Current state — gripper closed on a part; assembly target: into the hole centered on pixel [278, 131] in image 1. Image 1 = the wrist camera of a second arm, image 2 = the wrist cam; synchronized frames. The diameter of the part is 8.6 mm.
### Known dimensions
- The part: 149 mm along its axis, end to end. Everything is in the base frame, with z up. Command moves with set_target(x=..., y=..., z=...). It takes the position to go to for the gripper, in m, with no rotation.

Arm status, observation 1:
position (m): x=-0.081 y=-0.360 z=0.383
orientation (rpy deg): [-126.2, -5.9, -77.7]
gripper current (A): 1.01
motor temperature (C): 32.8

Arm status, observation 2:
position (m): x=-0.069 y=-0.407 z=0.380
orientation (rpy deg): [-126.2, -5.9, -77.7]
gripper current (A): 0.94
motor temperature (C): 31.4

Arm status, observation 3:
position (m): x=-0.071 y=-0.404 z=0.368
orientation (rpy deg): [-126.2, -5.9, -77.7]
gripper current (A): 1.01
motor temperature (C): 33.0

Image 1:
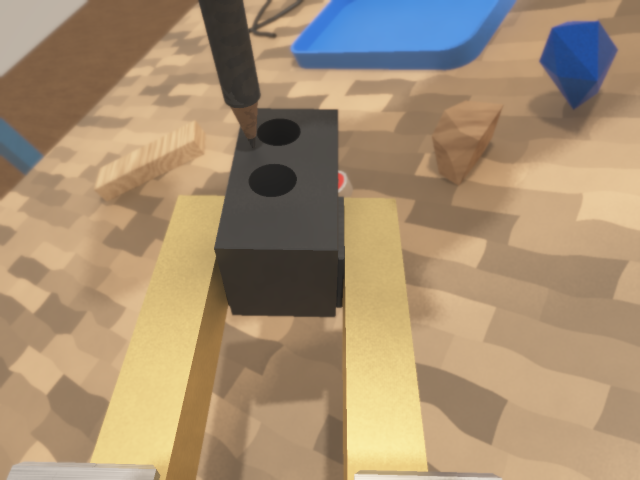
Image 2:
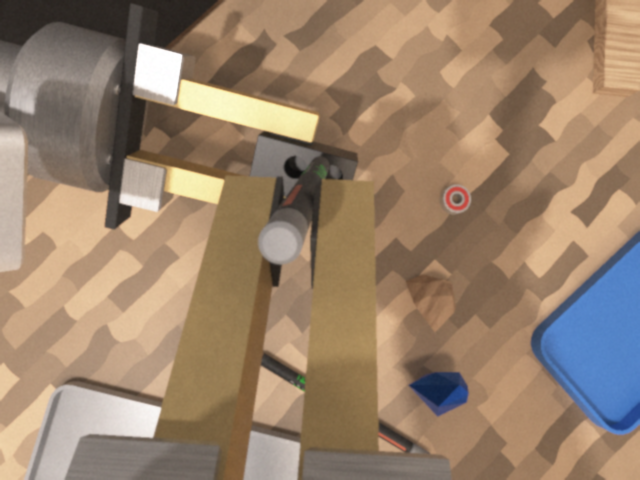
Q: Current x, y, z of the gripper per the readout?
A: x=-0.071 y=-0.404 z=0.368
